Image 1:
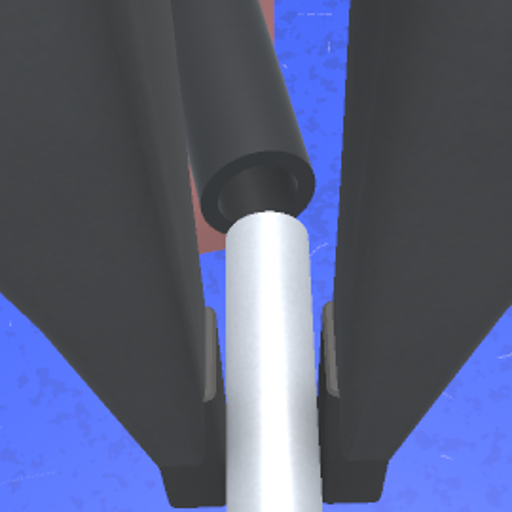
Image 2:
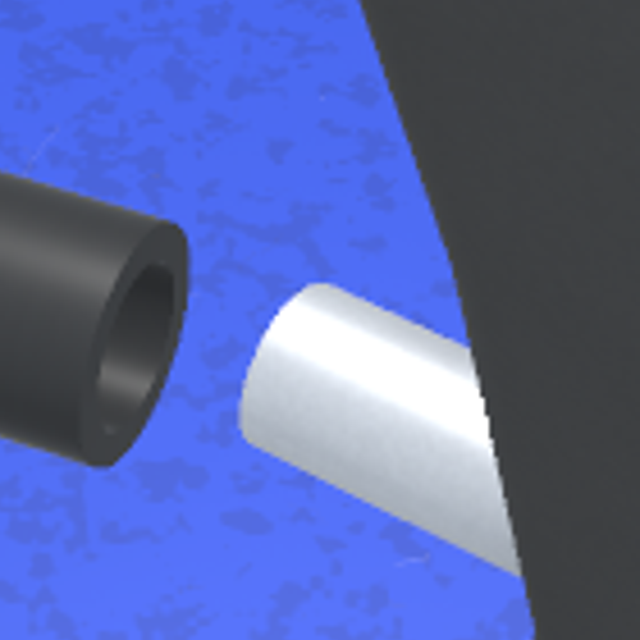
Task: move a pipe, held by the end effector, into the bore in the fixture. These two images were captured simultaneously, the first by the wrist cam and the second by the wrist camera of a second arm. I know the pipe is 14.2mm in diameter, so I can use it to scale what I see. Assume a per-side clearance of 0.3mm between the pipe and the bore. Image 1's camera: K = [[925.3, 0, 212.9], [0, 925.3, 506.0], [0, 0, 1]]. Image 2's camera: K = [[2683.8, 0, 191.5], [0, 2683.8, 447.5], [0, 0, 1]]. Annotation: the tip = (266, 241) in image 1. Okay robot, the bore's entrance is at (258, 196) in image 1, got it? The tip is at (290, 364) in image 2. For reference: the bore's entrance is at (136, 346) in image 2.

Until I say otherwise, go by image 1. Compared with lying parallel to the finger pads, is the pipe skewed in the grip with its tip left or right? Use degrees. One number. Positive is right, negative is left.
0.0
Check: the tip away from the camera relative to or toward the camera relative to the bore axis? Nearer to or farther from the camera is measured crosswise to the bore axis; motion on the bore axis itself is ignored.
Toward
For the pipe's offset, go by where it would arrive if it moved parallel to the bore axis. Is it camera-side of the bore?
Yes.
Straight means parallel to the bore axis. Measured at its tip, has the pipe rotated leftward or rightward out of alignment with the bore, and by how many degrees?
Rightward, 10.9°
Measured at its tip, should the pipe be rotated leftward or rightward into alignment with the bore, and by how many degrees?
Leftward, 10.9°
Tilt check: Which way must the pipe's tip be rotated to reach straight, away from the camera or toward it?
The tip must be rotated 3.1° toward the camera.
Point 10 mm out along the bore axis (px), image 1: (269, 238)
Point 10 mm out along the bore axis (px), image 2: (246, 380)
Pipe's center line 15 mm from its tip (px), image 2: (450, 441)
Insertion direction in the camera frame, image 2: [-0.91, -0.30, 0.29]
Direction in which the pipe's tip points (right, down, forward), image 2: [-0.81, -0.41, 0.42]
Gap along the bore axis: 15 mm
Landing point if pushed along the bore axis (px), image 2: (126, 313)
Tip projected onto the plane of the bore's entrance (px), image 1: (249, 177)
